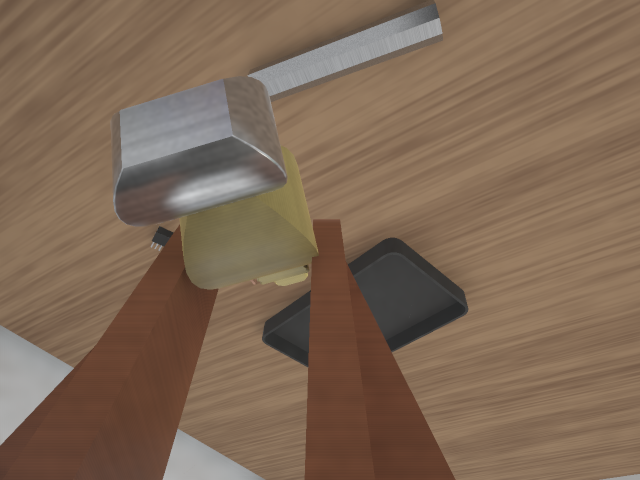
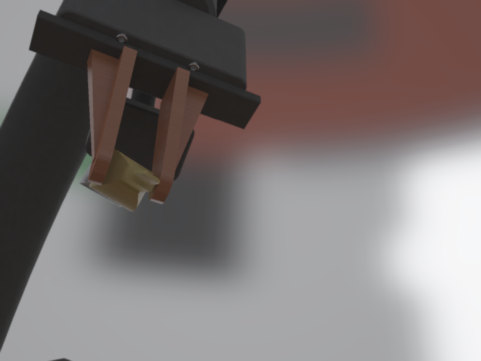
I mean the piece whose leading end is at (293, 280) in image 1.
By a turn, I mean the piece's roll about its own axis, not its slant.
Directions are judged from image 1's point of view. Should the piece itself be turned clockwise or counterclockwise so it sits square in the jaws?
clockwise

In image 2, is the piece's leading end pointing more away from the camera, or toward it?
toward

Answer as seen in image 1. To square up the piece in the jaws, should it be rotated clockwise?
yes
